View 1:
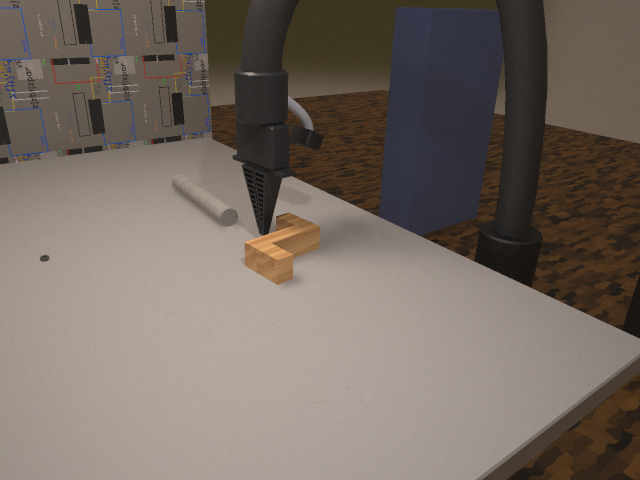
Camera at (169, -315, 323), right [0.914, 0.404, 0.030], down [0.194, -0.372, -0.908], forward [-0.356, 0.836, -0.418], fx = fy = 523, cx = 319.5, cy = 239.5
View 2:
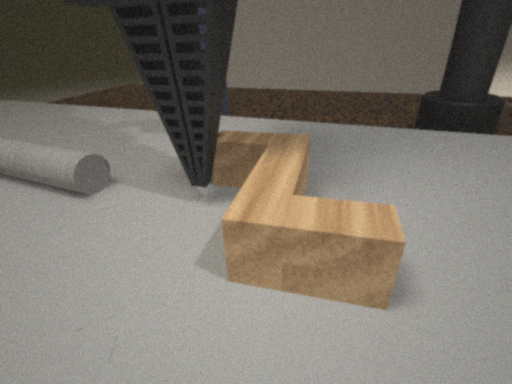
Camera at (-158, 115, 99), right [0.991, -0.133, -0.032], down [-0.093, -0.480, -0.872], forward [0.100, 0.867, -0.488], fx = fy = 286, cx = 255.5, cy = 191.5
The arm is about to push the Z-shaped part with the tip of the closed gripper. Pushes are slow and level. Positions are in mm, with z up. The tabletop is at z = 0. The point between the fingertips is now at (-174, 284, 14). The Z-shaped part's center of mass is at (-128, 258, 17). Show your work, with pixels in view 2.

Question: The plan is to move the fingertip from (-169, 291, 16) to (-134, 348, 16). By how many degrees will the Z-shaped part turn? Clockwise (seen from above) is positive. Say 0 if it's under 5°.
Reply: Center of mass: (278, 192)
Path: (208, 176) to (250, 144)
Looking along the push, its line passes 52 mm left of the center of mass.
Pushing on the left turns it clockwise.
Answer: 27
